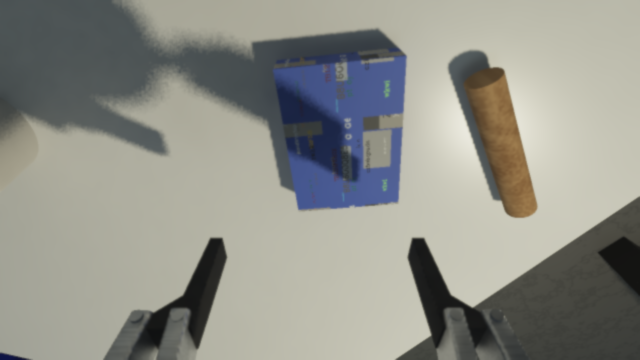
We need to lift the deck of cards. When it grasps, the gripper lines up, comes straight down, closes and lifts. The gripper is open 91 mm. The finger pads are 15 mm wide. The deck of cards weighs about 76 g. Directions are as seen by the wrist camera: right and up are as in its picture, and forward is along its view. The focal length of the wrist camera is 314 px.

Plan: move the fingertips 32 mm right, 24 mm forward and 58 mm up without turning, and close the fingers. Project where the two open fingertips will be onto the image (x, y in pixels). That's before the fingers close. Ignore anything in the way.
(293, 136) and (453, 136)

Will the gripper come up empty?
Yes.

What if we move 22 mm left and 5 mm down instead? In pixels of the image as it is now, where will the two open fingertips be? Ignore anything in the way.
(179, 259) and (364, 258)

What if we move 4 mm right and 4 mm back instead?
(231, 249) and (420, 249)

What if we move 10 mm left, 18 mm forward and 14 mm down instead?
(217, 266) and (382, 266)

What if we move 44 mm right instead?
(315, 247) and (499, 247)
